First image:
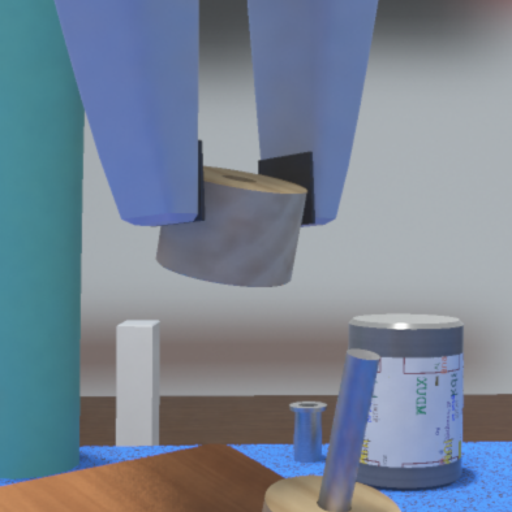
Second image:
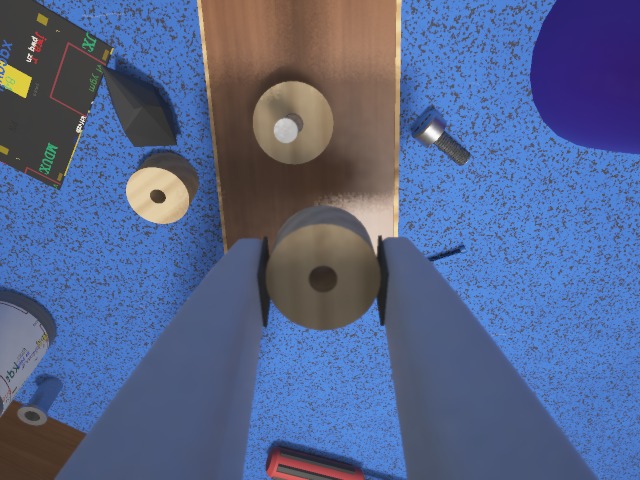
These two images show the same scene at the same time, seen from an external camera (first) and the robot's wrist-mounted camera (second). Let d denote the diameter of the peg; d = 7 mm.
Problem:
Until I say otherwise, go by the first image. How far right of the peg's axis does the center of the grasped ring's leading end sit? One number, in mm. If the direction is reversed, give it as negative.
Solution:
-32
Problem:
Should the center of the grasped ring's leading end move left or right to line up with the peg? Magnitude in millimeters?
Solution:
Right, 32 mm
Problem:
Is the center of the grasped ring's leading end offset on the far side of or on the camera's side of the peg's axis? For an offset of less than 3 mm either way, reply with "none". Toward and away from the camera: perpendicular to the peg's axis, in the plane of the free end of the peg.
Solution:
Far side
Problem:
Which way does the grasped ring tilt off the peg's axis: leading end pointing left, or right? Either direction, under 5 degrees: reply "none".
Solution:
none
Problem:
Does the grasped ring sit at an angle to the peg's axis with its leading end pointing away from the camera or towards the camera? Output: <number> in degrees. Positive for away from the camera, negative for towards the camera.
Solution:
0
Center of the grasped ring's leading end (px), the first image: (224, 269)
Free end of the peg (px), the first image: (363, 354)
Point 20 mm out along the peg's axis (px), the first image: (381, 260)
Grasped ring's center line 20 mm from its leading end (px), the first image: (239, 179)
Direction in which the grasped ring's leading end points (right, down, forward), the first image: [-0.19, 0.97, 0.17]
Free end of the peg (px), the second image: (285, 130)
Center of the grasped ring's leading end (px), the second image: (323, 253)
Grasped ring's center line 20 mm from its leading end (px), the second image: (323, 279)
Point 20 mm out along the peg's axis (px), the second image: (279, 136)
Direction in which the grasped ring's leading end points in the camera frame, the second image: [0.01, -0.30, 0.95]
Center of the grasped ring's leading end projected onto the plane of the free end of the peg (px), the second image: (323, 244)
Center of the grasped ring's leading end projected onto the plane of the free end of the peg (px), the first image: (218, 307)
